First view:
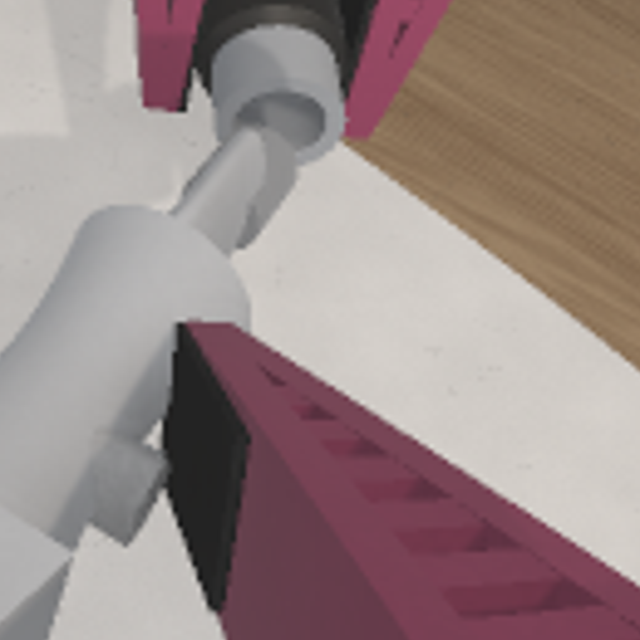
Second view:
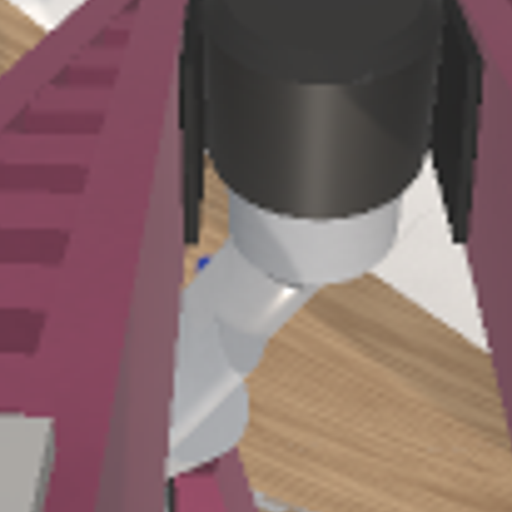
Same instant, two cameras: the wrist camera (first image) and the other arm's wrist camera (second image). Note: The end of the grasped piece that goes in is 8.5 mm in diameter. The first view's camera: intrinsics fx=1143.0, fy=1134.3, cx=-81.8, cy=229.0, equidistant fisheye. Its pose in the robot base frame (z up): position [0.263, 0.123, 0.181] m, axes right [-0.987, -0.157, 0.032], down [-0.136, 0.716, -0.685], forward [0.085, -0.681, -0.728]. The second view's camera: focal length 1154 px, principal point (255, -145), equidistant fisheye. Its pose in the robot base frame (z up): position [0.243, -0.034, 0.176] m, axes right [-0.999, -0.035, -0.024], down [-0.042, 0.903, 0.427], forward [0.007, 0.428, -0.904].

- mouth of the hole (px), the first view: (280, 125)
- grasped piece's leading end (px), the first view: (261, 158)
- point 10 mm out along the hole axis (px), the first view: (288, 198)
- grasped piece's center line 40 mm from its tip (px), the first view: (47, 427)
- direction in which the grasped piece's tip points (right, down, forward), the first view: [0.61, -0.58, 0.55]
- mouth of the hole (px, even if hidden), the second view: (313, 219)
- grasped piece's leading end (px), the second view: (284, 251)
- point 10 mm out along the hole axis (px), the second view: (309, 293)
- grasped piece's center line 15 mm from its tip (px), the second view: (200, 344)
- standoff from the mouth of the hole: 4.7 mm
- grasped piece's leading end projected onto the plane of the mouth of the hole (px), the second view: (285, 215)
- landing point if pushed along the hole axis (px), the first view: (258, 125)
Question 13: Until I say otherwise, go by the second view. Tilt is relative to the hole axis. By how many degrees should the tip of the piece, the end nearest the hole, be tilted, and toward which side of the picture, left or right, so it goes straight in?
30° to the left
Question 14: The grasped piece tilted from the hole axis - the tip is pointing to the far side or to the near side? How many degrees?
far side, 5°
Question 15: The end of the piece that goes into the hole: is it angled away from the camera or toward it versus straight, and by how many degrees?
Away from the camera, 5°
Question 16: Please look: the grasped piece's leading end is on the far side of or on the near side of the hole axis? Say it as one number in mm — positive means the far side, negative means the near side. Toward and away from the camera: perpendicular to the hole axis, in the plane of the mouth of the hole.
0.3
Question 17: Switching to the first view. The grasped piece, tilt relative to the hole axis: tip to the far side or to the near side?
far side
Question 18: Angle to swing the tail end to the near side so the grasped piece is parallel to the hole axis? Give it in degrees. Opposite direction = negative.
-14
